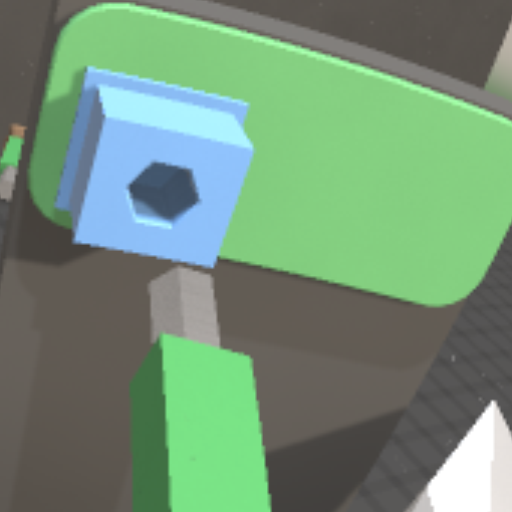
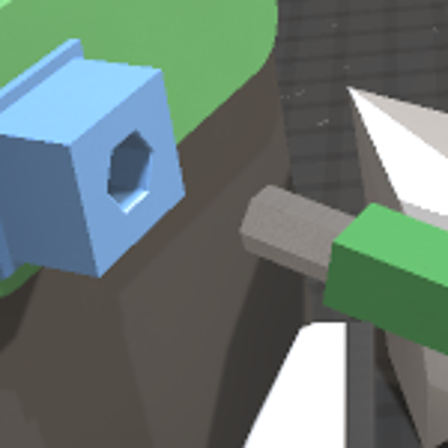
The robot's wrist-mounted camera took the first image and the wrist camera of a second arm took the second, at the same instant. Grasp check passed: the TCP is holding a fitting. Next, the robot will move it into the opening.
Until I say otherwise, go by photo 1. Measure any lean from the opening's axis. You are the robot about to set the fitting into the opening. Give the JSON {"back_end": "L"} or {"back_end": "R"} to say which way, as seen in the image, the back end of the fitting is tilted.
{"back_end": "L"}

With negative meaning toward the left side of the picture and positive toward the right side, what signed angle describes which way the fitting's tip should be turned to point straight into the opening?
-7°

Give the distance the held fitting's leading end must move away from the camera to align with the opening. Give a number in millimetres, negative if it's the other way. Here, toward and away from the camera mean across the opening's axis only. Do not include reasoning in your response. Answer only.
-5

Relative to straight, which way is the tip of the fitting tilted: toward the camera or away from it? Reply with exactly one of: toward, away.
toward

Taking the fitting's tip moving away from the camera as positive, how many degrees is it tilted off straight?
-11°

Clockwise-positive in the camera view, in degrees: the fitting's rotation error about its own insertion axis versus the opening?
6°

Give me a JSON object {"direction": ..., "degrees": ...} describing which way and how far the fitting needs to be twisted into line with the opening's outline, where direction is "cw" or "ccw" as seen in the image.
{"direction": "ccw", "degrees": 6}
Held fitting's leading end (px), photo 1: [181, 290]
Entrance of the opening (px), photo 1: [162, 195]
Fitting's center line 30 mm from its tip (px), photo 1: [198, 485]
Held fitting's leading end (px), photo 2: [256, 216]
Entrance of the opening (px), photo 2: [130, 171]
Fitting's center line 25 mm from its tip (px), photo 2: [427, 284]
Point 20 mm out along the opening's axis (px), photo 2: [259, 192]
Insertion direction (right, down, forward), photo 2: [-0.90, -0.12, 0.43]
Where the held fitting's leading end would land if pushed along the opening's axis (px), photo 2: [143, 197]
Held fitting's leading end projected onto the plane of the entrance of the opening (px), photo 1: [163, 226]

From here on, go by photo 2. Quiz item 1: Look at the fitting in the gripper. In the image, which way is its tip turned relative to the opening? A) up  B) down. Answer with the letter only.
A

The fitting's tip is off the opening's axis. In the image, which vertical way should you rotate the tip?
Down
